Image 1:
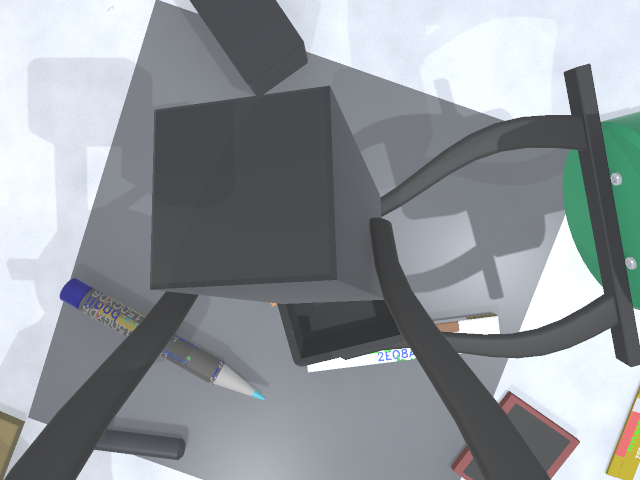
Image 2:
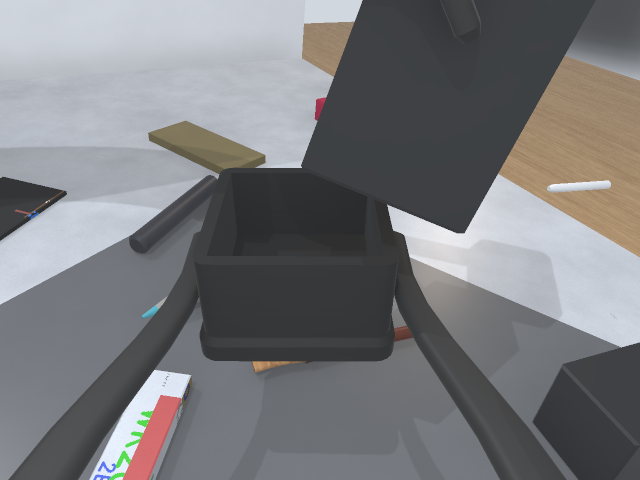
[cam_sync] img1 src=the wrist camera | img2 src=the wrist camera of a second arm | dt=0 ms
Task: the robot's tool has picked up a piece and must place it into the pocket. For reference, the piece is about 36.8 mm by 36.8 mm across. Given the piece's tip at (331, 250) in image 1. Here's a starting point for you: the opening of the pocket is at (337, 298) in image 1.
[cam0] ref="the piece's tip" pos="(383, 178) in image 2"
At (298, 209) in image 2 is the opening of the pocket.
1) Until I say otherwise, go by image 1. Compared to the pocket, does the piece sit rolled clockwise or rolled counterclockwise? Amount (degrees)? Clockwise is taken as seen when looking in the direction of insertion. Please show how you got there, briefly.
Across its tip, its midline runs from (330, 202) to (333, 299)
Matched to the pocket, that would run from (321, 204) to (342, 297)
So it's rolled about 11° clockwise
So: clockwise, 11 degrees
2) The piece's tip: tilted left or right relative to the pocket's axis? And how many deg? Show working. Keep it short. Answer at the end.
Tip at (331, 250)
50 mm back along its center line: (292, 224)
If it were straight, that would be at (333, 283)
The difference has a component of 40.7 px left
At about 3.84 px/mm, that's 40.7 / 3.84 = 10.6 mm
Its rear end leans asin(10.6 / 50) = 12° that way, so its tip points right
So: right, 12 degrees
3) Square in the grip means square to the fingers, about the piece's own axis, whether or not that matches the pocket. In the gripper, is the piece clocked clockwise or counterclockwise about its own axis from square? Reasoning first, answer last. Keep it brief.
Across its tip, its midline runs from (330, 202) to (333, 299)
Square in the fingers, that would run from (332, 202) to (331, 299)
So it's rolled about 2° counterclockwise
So: counterclockwise
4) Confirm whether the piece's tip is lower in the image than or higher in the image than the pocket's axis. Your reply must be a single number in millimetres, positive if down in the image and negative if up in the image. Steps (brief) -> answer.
Tip at (331, 250), pocket at (337, 298)
Gap along the axis ≈ 10.7 mm
Pushed straight in, it lands at (331, 245)
Its miss has a component of 53.2 px up in the image
Scale that way ≈ 2.56 px/mm
Offset = 53.2 / 2.56 = 20.8 mm
So: -20.8
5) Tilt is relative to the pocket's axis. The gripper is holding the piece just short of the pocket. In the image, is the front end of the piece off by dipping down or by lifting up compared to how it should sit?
down
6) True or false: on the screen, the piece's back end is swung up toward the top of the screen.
True
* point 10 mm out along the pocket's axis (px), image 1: (338, 305)
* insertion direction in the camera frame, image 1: [0.01, -0.15, 0.99]
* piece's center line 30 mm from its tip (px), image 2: (439, 54)
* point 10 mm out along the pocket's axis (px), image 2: (297, 174)
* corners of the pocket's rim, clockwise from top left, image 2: (231, 172), (369, 173), (384, 256), (206, 255)
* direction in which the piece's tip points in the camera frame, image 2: [-0.35, 0.83, 0.42]
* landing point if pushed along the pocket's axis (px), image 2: (379, 215)
